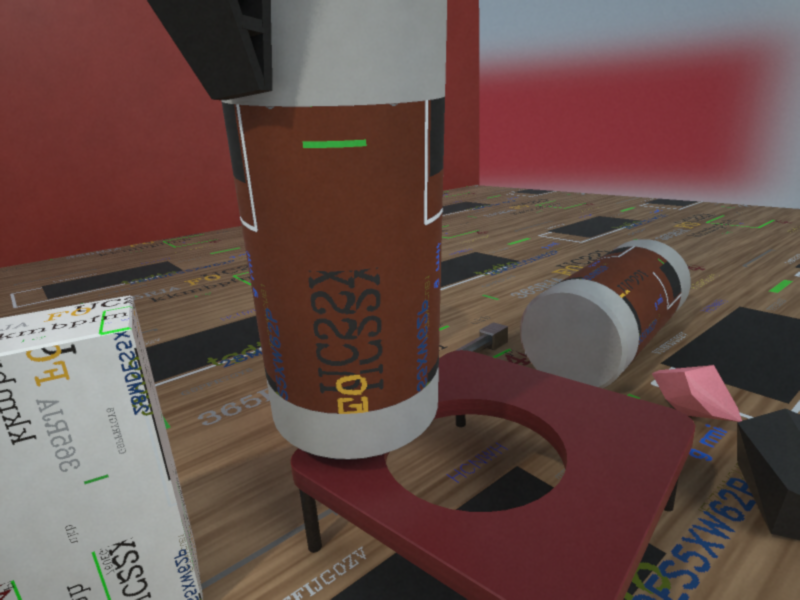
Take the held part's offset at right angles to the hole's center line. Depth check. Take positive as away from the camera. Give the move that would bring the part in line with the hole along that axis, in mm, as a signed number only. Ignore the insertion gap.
-15
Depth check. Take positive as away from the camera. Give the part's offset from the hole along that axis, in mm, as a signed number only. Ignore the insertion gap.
+15
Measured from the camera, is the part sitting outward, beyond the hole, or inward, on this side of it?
Outward
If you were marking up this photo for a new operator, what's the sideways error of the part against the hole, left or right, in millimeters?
Left, 40 mm
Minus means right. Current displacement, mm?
40 mm
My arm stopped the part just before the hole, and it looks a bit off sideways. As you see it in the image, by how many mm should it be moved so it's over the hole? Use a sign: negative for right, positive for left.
-40 mm
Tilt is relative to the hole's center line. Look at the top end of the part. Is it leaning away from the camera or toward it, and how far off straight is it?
Toward the camera, 6 degrees
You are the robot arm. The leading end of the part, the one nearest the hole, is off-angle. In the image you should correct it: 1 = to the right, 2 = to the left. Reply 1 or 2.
1
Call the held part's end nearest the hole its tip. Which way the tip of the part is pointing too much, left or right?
It points too much to the left.
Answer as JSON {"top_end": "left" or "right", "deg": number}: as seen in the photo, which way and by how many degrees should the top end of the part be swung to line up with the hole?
{"top_end": "left", "deg": 2}
